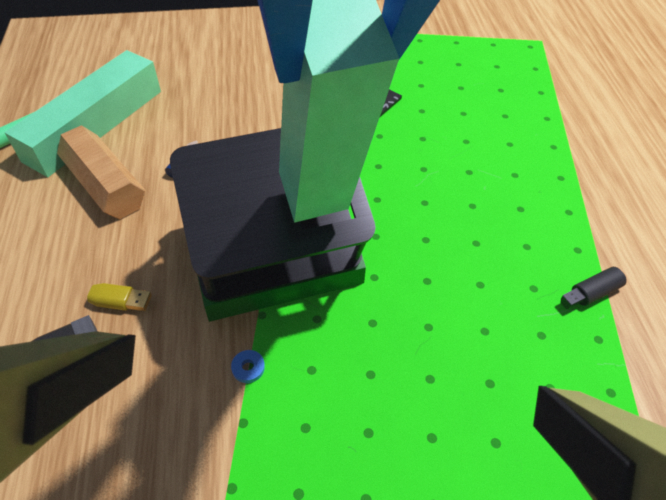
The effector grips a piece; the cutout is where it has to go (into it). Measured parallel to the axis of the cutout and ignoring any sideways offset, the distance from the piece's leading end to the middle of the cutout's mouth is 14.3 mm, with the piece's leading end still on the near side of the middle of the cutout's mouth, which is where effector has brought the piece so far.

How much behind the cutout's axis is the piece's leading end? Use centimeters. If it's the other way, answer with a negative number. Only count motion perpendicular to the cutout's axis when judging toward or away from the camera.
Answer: -0.30
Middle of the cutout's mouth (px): [321, 198]
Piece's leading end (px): [313, 190]
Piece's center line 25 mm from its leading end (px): [317, 168]
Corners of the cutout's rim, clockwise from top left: [288, 179], [340, 169], [356, 217], [302, 230]
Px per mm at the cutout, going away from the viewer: 1.7
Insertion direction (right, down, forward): [-0.11, 0.33, 0.94]
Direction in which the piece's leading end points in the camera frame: [-0.11, 0.33, 0.94]
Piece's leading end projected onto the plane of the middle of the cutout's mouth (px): [311, 201]
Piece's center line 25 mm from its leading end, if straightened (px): [317, 168]
